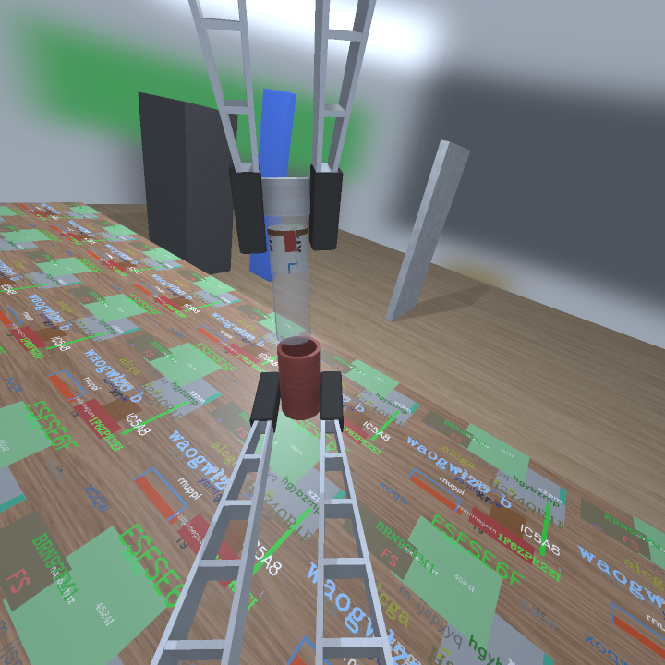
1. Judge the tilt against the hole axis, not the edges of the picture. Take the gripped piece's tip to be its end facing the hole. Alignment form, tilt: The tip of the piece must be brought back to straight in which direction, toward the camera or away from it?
The tip must be brought back 3° away from the camera.

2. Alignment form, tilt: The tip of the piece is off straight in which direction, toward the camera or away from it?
The tip is off straight by 3° toward the camera.

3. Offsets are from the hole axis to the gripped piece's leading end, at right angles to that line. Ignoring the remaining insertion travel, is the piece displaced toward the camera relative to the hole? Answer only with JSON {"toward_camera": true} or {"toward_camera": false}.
{"toward_camera": false}

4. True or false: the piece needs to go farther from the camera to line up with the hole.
False

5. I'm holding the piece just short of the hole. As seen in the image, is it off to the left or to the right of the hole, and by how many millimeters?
To the left, 2.0 mm

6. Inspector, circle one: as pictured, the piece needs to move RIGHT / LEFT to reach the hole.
Right

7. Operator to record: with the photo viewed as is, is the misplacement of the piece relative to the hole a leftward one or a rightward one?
Leftward
